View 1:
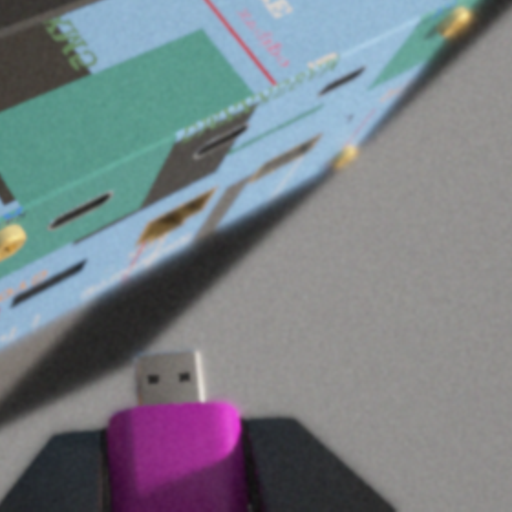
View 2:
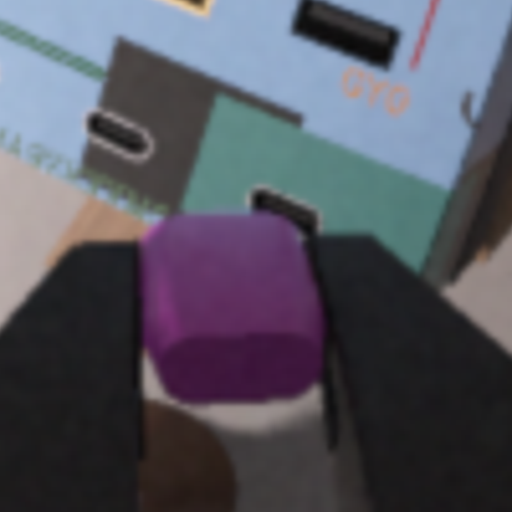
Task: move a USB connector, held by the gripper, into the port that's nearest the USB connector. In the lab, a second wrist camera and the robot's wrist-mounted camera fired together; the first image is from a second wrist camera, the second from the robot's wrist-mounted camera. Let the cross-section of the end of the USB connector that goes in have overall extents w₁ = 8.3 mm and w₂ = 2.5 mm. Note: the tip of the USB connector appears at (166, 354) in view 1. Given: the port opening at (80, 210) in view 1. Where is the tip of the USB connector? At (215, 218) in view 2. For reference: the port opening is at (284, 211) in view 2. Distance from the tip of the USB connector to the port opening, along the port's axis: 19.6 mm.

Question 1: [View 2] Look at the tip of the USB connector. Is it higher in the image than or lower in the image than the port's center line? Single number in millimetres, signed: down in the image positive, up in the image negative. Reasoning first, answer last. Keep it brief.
Tip at (215, 218), port at (284, 211)
Gap along the axis ≈ 19.6 mm
Pushed straight in, it lands at (288, 176)
Its miss has a component of 35.2 px up in the image
Scale that way ≈ 8.35 px/mm
Offset = 35.2 / 8.35 = 4.2 mm
Answer: -4.2
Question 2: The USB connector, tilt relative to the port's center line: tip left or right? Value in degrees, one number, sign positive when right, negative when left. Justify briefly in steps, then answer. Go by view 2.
Tip at (215, 218)
20 mm back along its center line: (231, 315)
If it were straight, that would be at (116, 272)
The difference has a component of 101.7 px right
At about 10.47 px/mm, that's 101.7 / 10.47 = 9.7 mm
Its tail end leans asin(9.7 / 20) = 29° that way, so its tip points left
Answer: -29
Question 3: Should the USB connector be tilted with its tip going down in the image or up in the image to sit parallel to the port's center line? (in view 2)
Down
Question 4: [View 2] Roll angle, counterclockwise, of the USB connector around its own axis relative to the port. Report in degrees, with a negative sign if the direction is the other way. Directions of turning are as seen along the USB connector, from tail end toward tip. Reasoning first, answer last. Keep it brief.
Across its tip, its midline runs from (174, 219) to (255, 217)
Matched to the port, that would run from (175, 209) to (254, 227)
So it's rolled about 16° counterclockwise
Answer: 16
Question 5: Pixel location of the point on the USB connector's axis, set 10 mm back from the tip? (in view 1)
(174, 439)
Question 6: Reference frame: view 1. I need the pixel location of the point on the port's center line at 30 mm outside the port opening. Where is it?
(222, 424)
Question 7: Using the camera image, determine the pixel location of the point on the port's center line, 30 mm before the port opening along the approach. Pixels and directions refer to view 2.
(163, 286)
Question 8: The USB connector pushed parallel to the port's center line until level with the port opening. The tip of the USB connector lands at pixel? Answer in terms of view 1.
(80, 222)
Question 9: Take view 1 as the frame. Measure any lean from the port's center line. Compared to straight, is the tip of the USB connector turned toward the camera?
No
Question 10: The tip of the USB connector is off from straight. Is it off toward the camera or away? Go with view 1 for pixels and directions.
away
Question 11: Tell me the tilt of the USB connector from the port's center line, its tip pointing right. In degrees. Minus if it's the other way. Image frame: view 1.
28
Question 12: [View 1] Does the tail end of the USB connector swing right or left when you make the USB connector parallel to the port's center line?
Right
